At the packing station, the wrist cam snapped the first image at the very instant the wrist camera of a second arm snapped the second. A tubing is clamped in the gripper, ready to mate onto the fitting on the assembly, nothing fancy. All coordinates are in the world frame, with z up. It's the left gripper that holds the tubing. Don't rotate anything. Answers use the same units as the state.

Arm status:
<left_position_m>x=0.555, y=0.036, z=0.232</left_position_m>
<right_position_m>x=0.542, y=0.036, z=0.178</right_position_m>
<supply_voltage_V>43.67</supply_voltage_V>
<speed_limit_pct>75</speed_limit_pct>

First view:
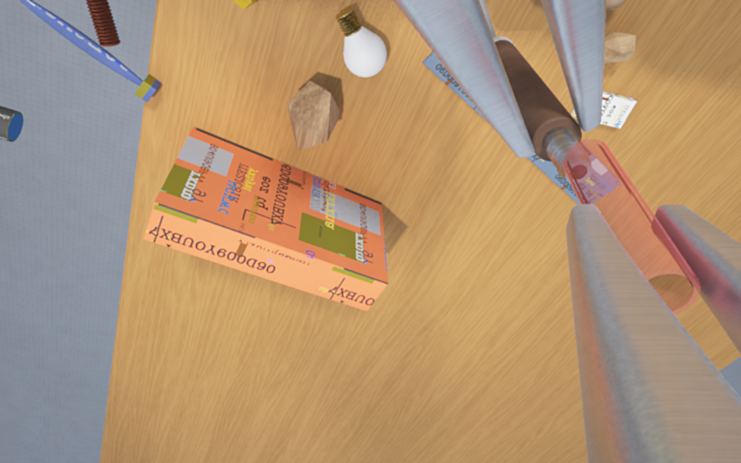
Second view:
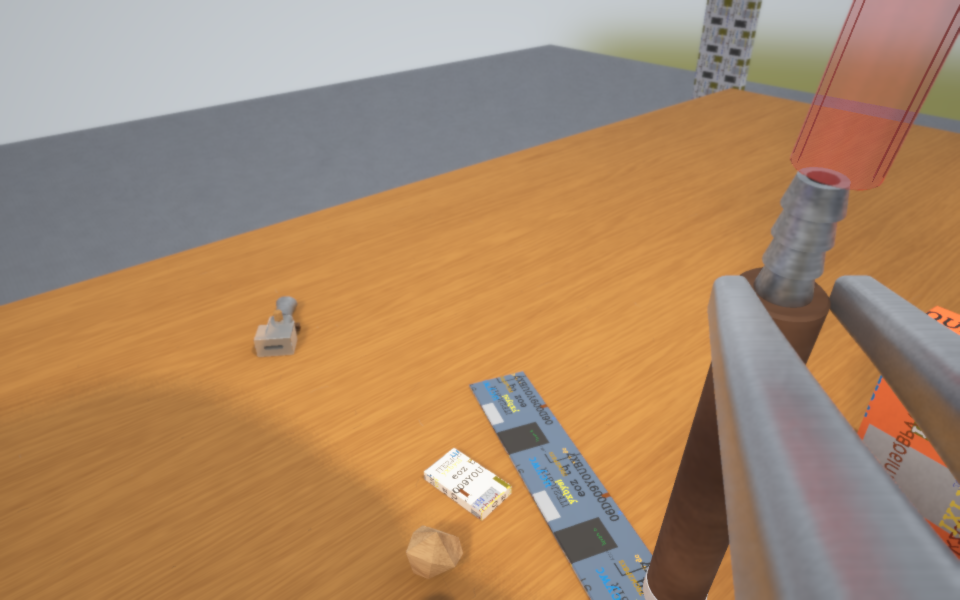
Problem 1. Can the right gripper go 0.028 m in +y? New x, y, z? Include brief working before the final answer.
Now at x=0.542, y=0.036, z=0.178
Move by x=0.000, y=0.028, z=0.000
x: 0.542 + 0.000 = 0.542
y: 0.036 + 0.028 = 0.064
z: 0.178 + 0.000 = 0.178
So: x=0.542, y=0.064, z=0.178
